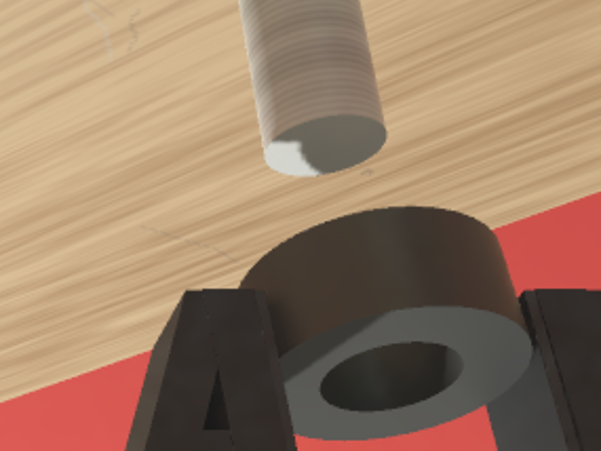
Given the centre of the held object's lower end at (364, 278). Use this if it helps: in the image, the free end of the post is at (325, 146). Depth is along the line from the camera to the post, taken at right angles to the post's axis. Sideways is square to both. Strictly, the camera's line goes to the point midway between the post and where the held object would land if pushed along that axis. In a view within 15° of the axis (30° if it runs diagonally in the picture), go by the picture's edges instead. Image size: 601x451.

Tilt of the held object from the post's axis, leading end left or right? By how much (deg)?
Left, 3.2 degrees

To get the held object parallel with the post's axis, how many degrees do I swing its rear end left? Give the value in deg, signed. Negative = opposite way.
3.2

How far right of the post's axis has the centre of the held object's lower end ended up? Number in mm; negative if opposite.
0.9

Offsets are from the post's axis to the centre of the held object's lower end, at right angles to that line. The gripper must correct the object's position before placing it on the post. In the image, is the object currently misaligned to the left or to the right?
To the right

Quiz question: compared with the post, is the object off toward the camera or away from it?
Away from it

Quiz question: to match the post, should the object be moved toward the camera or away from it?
Toward it

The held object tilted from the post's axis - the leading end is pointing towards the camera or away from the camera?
Away

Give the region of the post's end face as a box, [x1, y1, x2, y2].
[264, 115, 386, 175]

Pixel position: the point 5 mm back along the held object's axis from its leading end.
(380, 337)

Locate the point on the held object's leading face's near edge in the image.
(351, 211)

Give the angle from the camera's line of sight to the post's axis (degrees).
60.6 degrees

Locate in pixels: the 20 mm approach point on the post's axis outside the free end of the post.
(373, 407)

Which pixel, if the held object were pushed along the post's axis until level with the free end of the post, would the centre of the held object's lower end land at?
(346, 181)

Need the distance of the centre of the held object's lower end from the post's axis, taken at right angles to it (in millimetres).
5.8 mm
